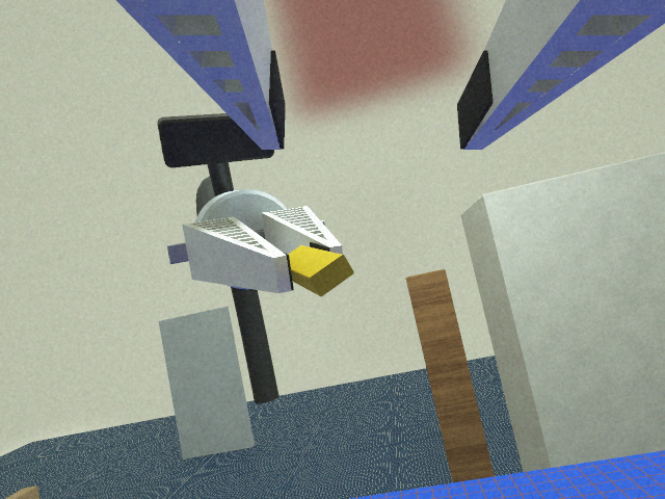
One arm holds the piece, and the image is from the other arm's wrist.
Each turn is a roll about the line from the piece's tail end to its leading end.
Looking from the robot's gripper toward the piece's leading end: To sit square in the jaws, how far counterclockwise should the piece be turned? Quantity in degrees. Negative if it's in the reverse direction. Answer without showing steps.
+24

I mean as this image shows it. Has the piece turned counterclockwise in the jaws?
Yes
